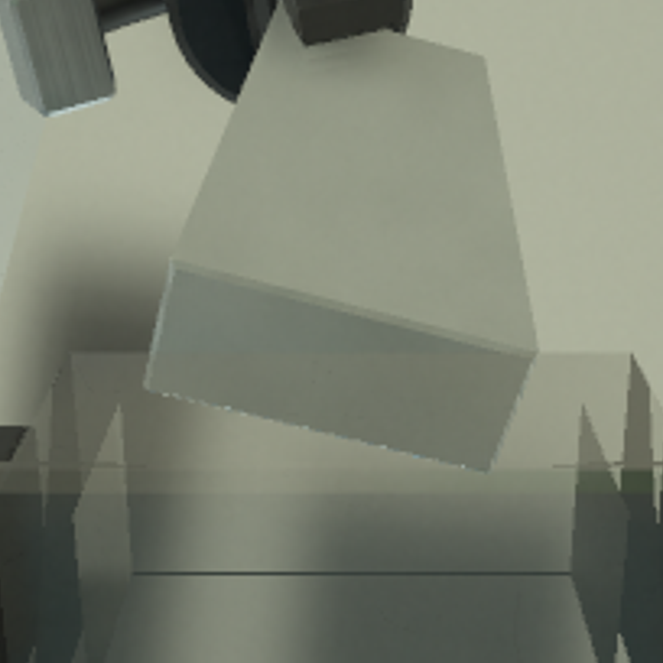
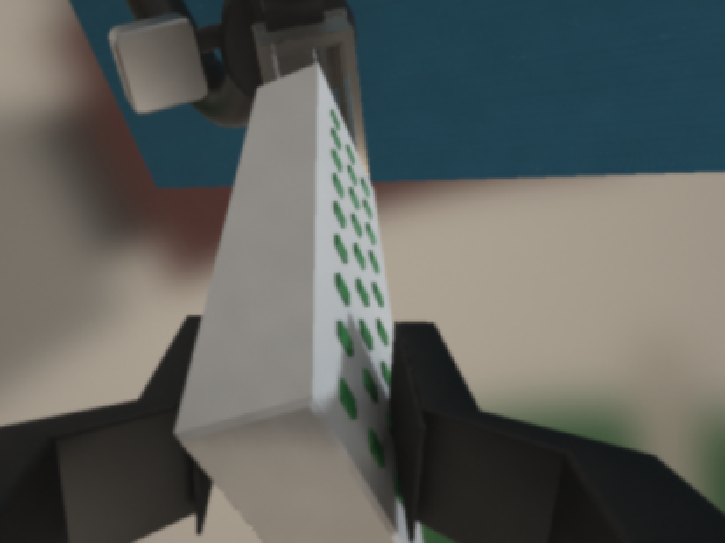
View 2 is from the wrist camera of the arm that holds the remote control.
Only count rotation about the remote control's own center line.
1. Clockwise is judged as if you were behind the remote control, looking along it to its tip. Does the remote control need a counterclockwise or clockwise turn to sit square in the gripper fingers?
Clockwise

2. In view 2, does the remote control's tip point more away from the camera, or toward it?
Away

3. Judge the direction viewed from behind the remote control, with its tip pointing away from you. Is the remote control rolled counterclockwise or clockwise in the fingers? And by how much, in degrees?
24° counterclockwise
